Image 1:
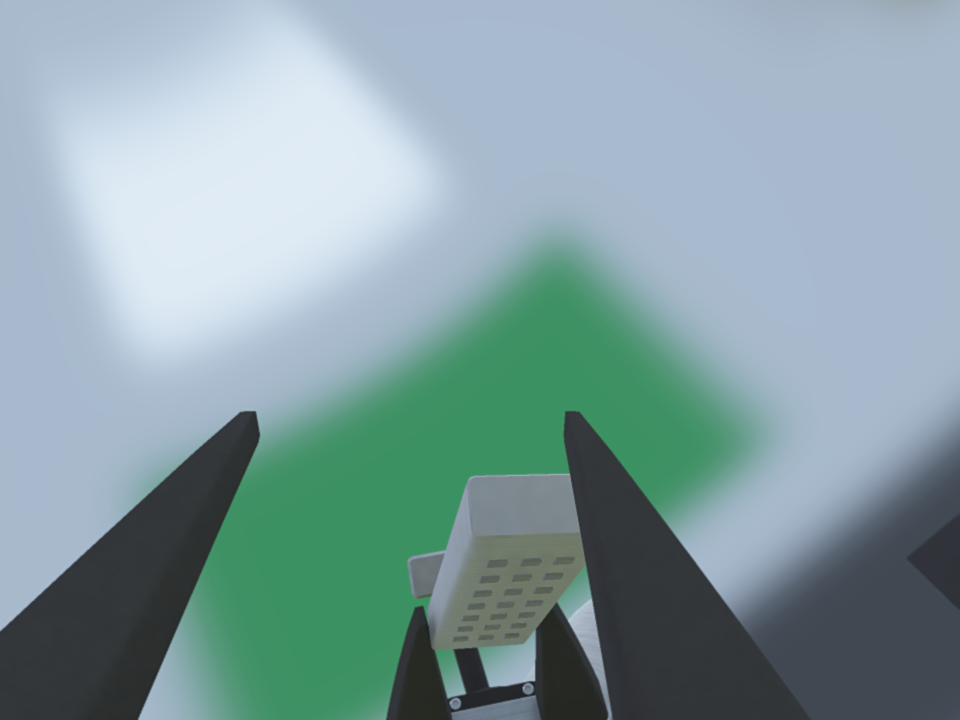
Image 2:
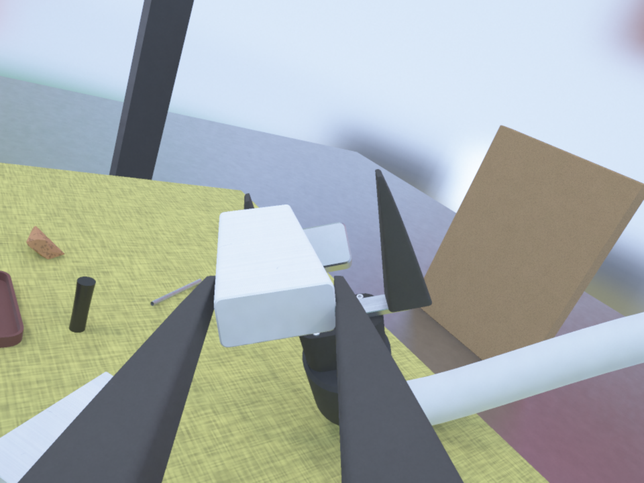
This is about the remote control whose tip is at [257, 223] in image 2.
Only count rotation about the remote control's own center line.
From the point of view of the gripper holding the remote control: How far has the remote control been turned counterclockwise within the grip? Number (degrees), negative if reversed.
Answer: 4.9

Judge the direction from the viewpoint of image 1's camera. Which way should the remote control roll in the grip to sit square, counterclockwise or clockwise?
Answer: Counterclockwise

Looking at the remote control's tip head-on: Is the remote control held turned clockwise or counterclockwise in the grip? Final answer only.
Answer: Clockwise

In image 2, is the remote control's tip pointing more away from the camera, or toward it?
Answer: Away
